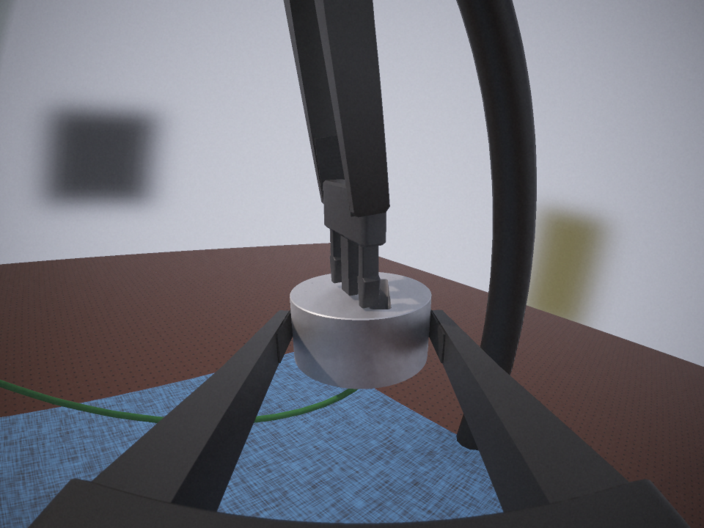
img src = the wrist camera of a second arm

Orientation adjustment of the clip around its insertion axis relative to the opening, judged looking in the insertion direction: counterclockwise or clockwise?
clockwise
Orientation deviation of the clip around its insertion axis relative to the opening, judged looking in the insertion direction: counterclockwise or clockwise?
counterclockwise
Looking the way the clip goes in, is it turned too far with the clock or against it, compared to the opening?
Against it
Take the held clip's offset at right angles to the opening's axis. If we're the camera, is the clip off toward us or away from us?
toward us
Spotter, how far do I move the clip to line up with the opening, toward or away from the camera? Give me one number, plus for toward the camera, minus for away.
-5 mm
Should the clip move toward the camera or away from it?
away
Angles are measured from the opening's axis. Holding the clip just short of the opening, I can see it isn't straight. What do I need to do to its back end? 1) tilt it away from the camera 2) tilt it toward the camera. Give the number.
1
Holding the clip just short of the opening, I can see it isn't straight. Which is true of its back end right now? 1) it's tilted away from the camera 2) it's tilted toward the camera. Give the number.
2
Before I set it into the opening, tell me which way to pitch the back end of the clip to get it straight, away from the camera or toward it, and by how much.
Away from the camera by 3°
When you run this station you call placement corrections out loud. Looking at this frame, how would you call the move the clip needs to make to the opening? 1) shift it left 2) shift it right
2
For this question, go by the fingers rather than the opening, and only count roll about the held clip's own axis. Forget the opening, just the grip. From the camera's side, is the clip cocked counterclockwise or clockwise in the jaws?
counterclockwise
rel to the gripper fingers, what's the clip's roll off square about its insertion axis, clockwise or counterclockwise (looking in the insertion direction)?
counterclockwise
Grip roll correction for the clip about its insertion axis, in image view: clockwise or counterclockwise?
clockwise
